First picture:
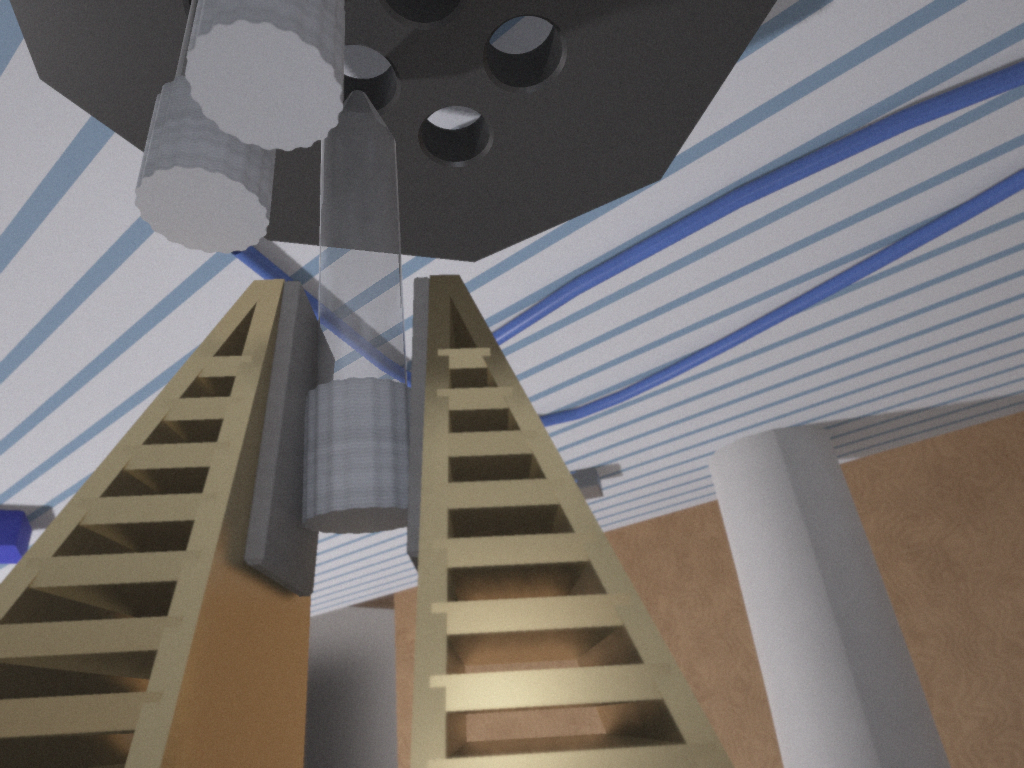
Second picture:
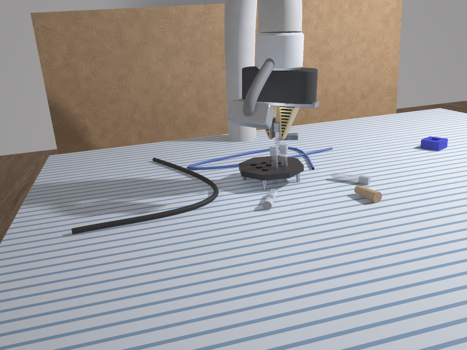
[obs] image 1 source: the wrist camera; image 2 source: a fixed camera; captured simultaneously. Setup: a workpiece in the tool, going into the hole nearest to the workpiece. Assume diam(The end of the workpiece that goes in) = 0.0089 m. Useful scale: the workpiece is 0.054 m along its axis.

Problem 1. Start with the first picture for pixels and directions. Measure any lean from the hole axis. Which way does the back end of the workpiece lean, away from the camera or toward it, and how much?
Away from the camera, 4 degrees.
